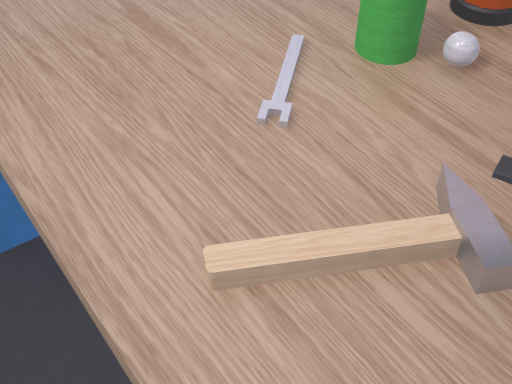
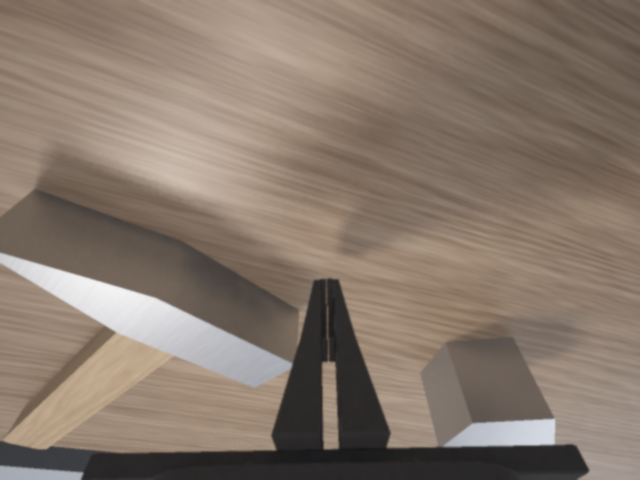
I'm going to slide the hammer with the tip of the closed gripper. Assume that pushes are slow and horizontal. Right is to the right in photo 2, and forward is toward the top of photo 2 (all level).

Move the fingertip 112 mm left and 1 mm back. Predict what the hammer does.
It slides, and turns counterclockwise by about 25° (seen from above).

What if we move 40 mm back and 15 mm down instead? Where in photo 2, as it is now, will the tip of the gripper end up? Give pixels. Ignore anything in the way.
(325, 318)

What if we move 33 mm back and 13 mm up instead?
(326, 362)
